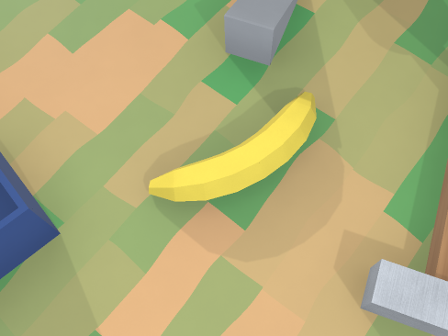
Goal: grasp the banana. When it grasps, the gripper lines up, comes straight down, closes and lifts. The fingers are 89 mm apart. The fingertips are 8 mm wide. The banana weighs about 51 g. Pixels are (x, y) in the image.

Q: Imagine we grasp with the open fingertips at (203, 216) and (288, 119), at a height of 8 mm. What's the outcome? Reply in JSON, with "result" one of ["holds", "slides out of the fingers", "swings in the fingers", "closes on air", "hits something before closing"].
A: {"result": "hits something before closing"}
